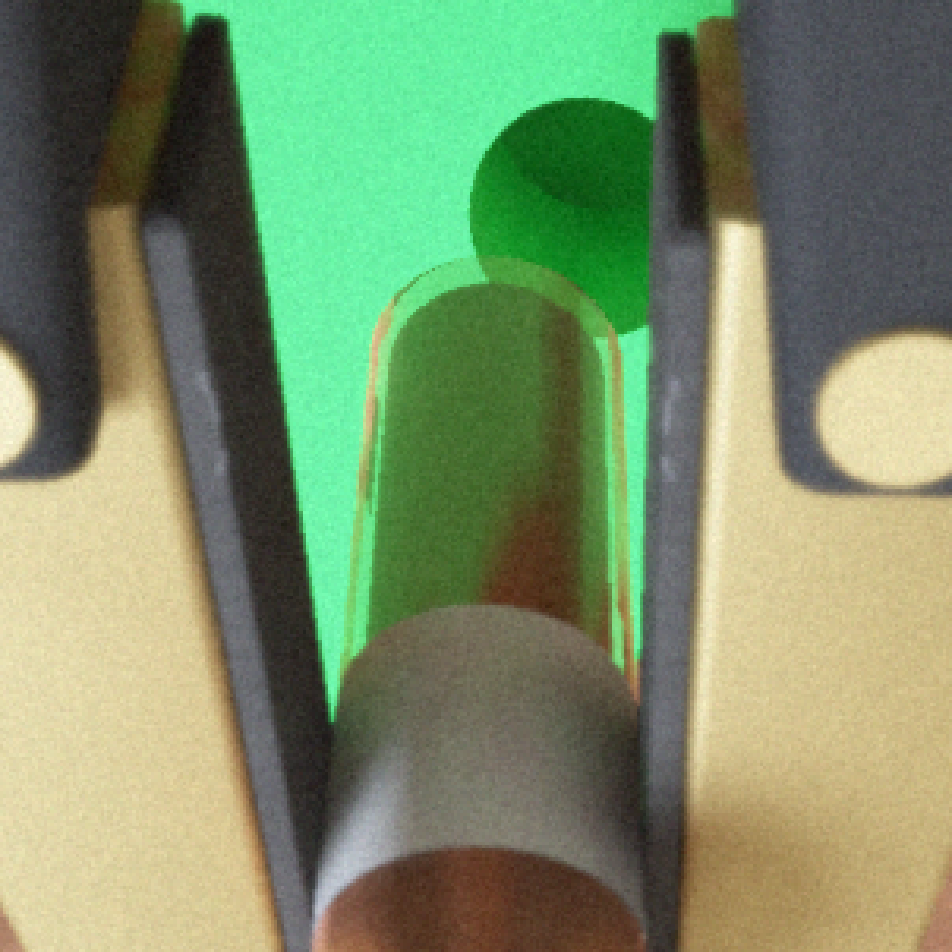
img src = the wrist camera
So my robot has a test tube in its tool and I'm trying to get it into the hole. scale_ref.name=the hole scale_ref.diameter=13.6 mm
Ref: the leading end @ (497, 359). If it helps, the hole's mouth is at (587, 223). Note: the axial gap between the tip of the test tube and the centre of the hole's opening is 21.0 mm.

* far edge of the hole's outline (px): (573, 338)
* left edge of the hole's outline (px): (469, 203)
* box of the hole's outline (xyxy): [468, 97, 705, 339]
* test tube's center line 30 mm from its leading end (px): (485, 811)
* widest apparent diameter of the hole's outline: 245 px
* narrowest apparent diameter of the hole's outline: 233 px
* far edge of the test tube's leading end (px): (488, 452)
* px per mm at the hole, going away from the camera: 17.8
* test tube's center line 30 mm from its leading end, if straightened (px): (448, 686)
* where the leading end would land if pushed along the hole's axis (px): (520, 210)
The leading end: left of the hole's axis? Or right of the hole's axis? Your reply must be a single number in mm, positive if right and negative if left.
-3.9
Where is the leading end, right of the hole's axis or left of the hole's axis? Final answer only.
left
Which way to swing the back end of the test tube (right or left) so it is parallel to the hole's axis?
left
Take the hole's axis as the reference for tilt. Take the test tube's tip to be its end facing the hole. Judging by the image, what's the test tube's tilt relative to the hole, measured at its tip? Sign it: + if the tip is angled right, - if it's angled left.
-3.5°
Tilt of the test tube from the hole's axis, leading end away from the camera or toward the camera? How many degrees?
toward, 11.3°
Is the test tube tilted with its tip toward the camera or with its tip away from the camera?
It's tilted 11.3° with its tip toward the camera.
